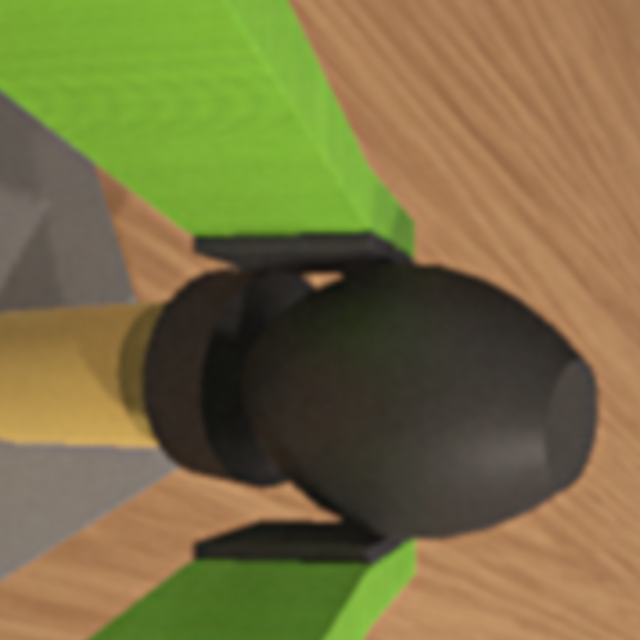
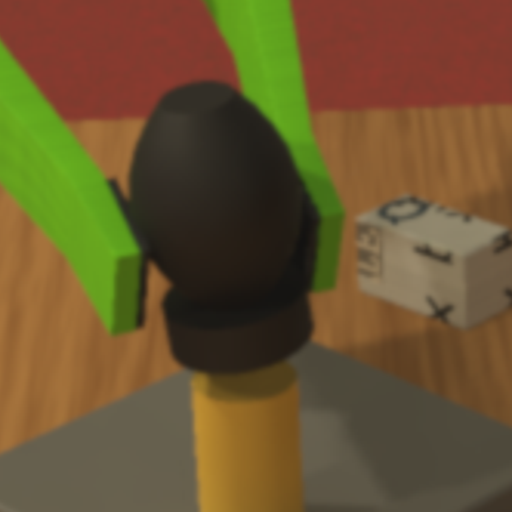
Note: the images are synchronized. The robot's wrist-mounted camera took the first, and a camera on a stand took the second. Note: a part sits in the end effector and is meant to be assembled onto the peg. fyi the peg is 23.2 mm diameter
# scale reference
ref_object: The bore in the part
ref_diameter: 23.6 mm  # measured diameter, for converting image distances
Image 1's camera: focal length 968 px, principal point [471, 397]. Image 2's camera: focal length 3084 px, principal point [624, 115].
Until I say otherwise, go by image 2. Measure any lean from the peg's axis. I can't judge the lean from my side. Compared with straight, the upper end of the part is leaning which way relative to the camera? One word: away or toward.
toward

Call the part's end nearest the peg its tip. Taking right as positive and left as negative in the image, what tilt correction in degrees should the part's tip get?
-6.5°
